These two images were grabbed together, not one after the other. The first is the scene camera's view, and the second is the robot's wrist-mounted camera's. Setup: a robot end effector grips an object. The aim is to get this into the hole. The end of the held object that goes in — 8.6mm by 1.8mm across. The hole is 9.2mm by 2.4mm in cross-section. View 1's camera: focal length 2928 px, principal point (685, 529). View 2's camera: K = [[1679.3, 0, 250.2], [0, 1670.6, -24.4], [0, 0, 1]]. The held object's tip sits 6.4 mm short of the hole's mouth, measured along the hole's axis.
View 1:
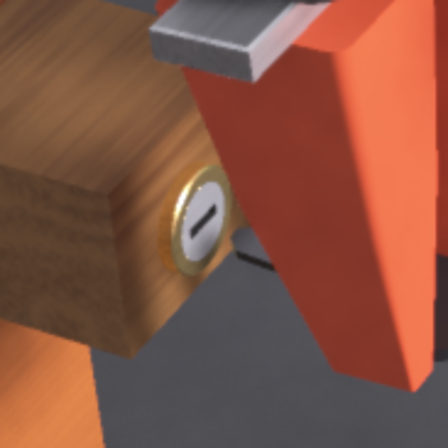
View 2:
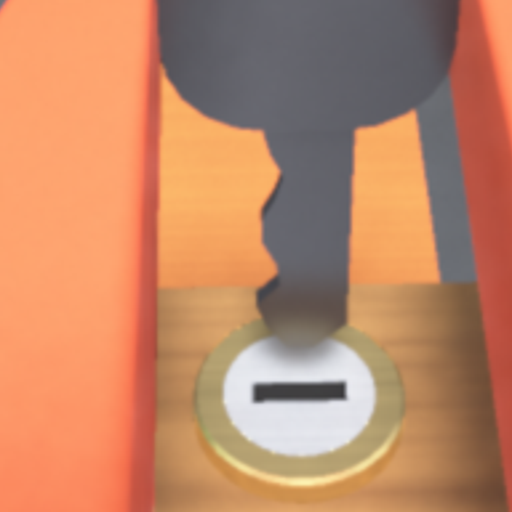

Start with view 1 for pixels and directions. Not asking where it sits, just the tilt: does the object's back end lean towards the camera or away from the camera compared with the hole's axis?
away
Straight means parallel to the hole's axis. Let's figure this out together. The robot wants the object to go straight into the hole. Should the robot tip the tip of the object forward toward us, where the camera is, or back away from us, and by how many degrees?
Back away from us, 2.4 degrees.
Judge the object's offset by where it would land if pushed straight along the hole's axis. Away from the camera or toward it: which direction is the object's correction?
Toward the camera.
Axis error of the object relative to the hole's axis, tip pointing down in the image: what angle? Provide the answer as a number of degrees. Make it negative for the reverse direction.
-3.0
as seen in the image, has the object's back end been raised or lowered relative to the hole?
it's been lowered.
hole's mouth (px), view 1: (203, 221)
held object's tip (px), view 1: (234, 235)
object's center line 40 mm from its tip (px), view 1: (432, 307)
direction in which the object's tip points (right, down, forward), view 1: [-0.91, -0.34, 0.24]
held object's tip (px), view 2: (300, 339)
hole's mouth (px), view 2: (299, 392)
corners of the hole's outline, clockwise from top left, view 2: (251, 383), (346, 381), (347, 401), (252, 403)
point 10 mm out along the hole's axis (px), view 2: (301, 324)
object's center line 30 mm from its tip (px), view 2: (305, 93)
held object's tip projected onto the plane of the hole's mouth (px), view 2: (299, 382)
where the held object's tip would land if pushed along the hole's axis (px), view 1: (203, 226)
